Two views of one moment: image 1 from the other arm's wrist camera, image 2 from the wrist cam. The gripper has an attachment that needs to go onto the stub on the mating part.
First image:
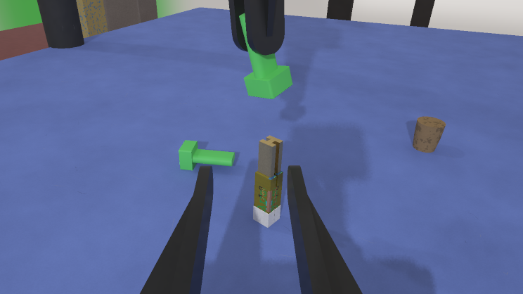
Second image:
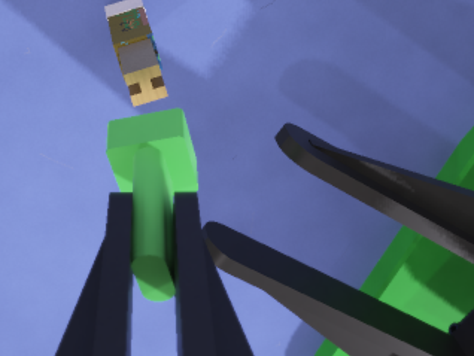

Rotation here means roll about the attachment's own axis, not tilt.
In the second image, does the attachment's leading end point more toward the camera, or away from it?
Away
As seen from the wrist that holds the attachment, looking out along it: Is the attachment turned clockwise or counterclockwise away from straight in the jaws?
Counterclockwise
